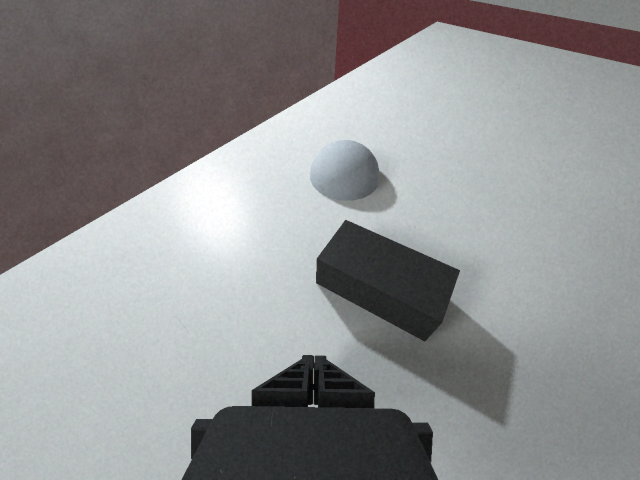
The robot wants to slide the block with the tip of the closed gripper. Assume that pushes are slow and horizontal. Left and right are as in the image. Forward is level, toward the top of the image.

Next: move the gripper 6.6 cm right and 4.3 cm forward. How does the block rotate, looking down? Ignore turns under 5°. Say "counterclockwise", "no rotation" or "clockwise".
counterclockwise
